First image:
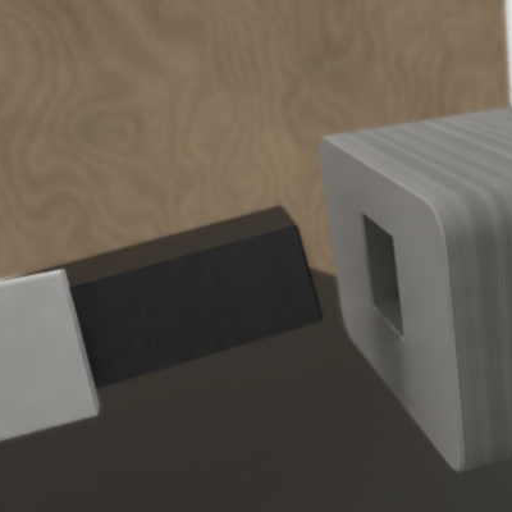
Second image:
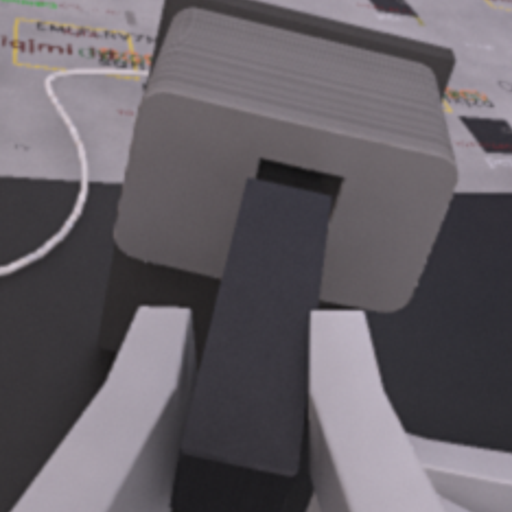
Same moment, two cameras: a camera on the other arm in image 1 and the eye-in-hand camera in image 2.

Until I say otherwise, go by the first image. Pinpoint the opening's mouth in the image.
(381, 274)

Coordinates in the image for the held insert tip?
(302, 260)

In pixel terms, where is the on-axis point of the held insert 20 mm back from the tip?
(174, 297)

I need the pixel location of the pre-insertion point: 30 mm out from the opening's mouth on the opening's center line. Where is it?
(189, 315)

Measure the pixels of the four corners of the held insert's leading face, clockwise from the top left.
(284, 207), (298, 226), (322, 316), (306, 290)

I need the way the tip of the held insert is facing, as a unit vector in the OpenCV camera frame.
[0.93, -0.29, 0.22]

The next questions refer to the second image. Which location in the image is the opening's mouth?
(291, 203)

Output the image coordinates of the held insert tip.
(281, 217)

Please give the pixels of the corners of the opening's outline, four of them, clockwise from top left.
(260, 159), (343, 178), (321, 245), (241, 227)

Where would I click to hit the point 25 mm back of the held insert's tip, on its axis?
(263, 313)

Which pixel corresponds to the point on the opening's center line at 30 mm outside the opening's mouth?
(286, 300)

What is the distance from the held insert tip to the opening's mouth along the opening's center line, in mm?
11.6

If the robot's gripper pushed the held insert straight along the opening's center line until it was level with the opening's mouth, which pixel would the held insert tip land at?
(284, 183)

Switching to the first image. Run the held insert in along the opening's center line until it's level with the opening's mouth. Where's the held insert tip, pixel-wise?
(373, 246)

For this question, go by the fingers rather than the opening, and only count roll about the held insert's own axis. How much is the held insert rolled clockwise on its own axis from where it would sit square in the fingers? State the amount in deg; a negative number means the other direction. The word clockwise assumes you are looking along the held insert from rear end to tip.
12

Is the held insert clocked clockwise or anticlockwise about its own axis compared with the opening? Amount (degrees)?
3° anticlockwise

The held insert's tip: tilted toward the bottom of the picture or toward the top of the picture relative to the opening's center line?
up

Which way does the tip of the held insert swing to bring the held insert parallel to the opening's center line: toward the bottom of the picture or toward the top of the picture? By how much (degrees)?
5° down

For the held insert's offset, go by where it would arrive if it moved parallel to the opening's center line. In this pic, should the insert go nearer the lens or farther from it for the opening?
Nearer

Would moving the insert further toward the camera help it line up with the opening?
Yes

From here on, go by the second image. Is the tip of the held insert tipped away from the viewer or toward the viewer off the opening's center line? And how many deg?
5° toward
